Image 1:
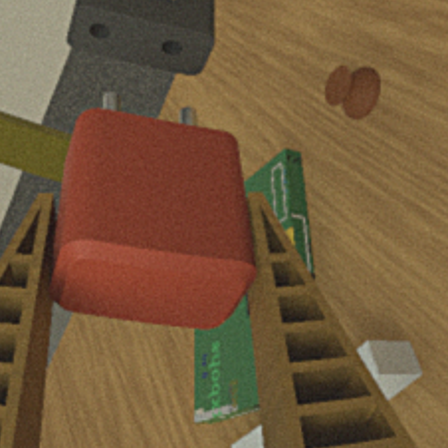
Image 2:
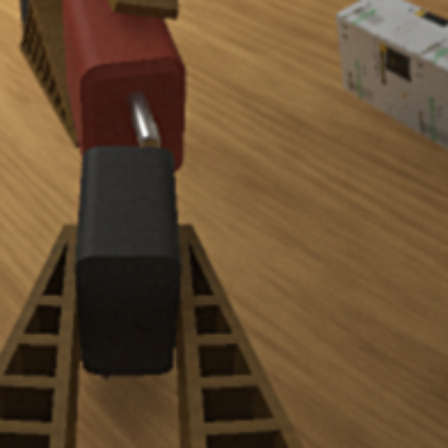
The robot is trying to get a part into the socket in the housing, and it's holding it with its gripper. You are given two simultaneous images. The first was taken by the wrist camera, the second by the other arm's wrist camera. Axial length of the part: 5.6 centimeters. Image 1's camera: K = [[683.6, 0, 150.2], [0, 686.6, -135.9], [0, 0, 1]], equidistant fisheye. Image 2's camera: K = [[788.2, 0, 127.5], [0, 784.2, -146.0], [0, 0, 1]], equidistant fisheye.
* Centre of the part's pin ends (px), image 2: (150, 178)
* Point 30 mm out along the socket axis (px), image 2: (124, 111)
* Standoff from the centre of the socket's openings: 15.6 mm
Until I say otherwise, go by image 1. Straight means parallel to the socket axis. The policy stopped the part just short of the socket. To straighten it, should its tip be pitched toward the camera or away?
Its tip should be pitched toward the camera.
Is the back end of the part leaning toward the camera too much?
Yes
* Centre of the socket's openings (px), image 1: (135, 39)
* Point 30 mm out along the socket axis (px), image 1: (123, 132)
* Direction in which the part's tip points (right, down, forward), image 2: [0.18, 0.32, -0.93]
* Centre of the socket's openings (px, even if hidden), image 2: (123, 211)
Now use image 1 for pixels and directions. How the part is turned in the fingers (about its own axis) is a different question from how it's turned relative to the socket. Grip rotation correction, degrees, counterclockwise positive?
+15°
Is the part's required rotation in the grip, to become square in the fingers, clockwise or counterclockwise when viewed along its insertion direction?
Counterclockwise
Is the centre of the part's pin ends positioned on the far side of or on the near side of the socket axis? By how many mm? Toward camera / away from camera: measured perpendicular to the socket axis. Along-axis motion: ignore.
Far side, 6.4 mm
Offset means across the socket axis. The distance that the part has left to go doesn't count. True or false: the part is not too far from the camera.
False
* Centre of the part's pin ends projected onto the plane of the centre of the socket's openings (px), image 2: (152, 232)
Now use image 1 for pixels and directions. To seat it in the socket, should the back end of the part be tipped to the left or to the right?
left
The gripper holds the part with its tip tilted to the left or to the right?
The tip is tilted to the left.
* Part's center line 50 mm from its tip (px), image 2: (111, 51)
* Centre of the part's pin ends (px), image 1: (150, 104)
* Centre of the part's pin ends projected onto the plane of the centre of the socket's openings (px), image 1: (155, 59)
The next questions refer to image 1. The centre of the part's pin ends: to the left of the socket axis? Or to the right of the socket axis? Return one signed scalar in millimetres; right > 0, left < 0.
5.5
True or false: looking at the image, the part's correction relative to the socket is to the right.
False
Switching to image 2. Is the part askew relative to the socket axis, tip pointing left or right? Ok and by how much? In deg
Right, 10°
